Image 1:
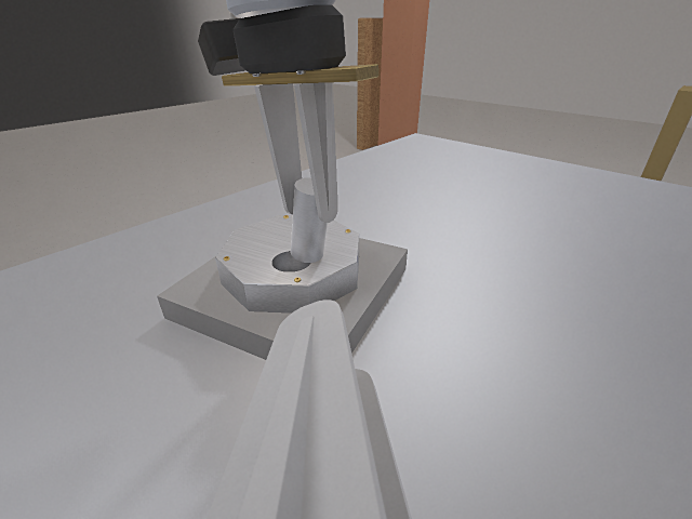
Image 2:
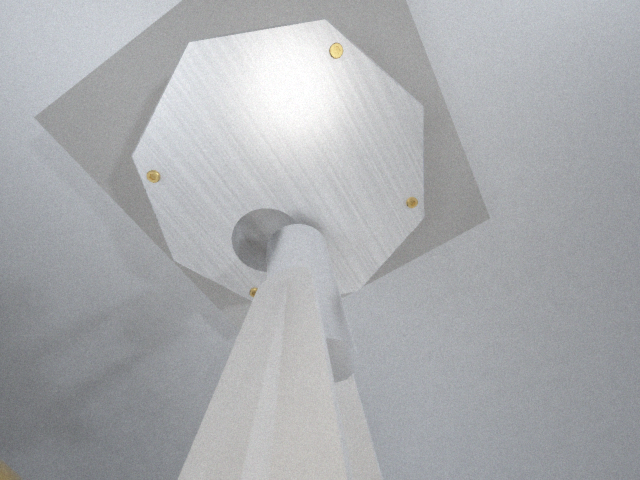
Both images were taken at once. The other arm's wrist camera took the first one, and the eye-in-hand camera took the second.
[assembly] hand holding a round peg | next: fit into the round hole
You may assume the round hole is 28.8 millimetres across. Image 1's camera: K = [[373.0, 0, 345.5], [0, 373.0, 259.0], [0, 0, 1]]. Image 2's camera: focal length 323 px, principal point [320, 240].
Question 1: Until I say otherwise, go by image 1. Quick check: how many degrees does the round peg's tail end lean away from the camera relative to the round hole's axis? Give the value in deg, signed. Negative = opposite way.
-7
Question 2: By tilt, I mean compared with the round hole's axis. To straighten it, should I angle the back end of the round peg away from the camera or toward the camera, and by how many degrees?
Away from the camera, 7 degrees
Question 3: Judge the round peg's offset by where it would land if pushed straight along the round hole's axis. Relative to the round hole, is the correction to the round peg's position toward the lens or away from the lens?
Toward the lens
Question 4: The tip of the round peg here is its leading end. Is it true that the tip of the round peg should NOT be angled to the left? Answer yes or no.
yes
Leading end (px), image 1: [307, 252]
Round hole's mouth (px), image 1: [291, 260]
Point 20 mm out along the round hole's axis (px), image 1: [289, 236]
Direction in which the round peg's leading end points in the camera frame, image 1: [-0.14, 0.78, 0.61]
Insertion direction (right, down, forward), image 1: [0.01, 0.84, 0.54]
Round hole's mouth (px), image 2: [267, 241]
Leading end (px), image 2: [296, 249]
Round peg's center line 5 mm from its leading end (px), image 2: [297, 257]
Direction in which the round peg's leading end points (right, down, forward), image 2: [-0.15, -0.57, 0.81]
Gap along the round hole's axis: 4.2 mm
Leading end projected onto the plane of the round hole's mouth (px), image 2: [296, 244]
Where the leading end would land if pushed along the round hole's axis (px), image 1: [307, 257]
